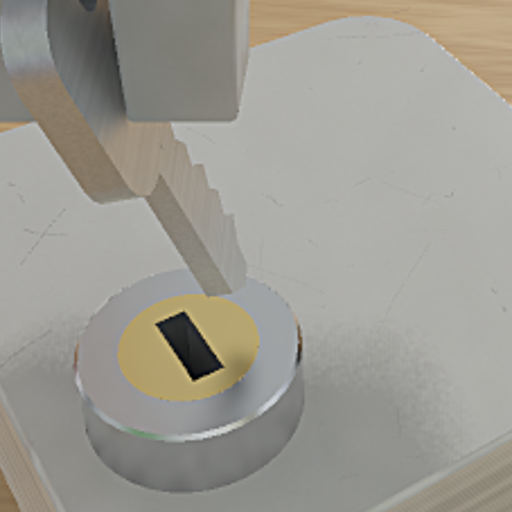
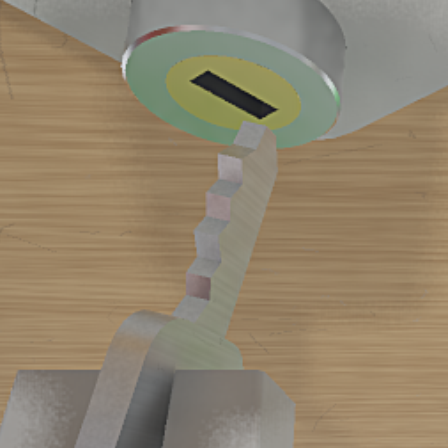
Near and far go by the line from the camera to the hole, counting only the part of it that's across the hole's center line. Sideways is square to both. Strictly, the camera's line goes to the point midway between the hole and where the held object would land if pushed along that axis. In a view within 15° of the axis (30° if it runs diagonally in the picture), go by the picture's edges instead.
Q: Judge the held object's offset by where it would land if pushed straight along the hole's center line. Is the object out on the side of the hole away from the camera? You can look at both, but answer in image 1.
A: Yes

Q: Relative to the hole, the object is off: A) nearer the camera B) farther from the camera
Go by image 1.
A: B

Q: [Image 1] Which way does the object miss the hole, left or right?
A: right

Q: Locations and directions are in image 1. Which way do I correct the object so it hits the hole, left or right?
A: left

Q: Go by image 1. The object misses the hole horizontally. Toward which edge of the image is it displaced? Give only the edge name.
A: right

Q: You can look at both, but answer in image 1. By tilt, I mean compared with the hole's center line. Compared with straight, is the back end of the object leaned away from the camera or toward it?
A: Toward the camera

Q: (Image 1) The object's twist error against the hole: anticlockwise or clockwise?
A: The twist error is clockwise.

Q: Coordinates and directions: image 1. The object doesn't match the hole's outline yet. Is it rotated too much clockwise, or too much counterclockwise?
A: It's rotated too much clockwise.

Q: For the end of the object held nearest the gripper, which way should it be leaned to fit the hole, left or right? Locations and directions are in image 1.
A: right

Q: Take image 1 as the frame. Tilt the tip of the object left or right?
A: Left

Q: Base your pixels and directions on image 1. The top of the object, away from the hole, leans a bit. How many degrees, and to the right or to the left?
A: 17° to the left
